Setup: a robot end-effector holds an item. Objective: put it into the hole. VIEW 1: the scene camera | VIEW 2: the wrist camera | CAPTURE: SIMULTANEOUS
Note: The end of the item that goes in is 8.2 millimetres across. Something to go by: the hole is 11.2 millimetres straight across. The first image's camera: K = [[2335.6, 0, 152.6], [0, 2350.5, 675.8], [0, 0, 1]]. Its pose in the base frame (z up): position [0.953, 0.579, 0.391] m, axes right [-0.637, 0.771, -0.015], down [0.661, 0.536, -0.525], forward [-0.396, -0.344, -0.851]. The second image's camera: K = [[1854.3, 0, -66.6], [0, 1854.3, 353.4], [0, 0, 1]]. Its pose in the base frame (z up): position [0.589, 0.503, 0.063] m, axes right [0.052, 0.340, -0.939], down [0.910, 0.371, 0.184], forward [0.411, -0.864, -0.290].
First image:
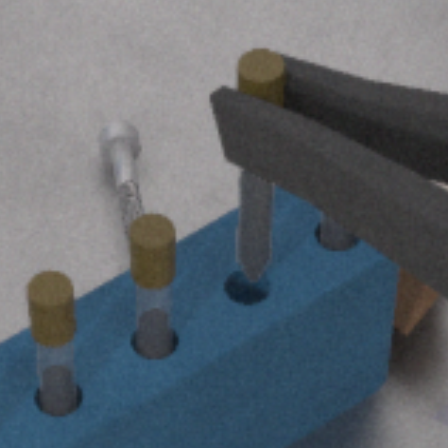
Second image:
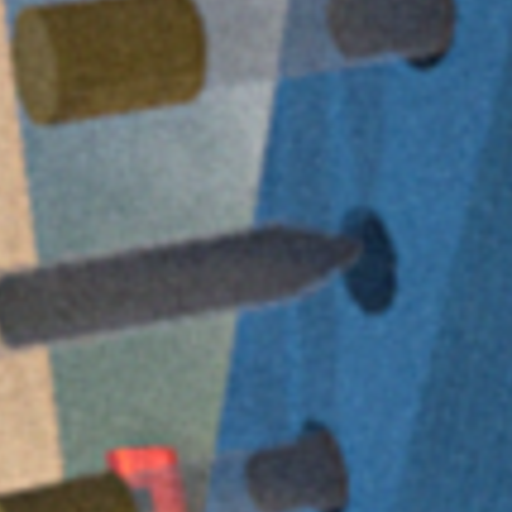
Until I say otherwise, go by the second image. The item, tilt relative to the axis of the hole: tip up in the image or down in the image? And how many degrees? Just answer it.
0°

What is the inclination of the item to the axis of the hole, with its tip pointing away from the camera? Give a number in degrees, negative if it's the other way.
0

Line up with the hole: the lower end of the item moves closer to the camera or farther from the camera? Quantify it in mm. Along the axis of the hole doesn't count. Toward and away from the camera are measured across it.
farther, 1.0 mm

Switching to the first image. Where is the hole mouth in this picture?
(247, 286)

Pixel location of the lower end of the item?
(253, 279)

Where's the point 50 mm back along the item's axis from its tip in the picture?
(258, 125)

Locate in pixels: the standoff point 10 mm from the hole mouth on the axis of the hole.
(248, 258)

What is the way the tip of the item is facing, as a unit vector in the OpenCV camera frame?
[0.01, 0.53, 0.85]

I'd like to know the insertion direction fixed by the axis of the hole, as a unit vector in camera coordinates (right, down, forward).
[0.02, 0.52, 0.85]

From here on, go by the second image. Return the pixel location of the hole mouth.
(366, 260)

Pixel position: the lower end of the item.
(358, 247)

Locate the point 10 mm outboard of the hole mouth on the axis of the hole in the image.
(276, 278)

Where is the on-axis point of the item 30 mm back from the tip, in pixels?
(77, 299)

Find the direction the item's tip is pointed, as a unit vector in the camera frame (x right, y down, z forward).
[0.94, -0.18, 0.29]

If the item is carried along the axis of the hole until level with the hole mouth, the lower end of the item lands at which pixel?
(368, 245)

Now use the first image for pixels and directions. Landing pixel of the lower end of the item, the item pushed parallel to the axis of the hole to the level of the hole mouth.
(253, 282)

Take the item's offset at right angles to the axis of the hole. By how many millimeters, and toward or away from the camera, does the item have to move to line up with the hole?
1.2 mm toward the camera.

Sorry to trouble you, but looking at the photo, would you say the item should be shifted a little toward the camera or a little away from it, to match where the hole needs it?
toward
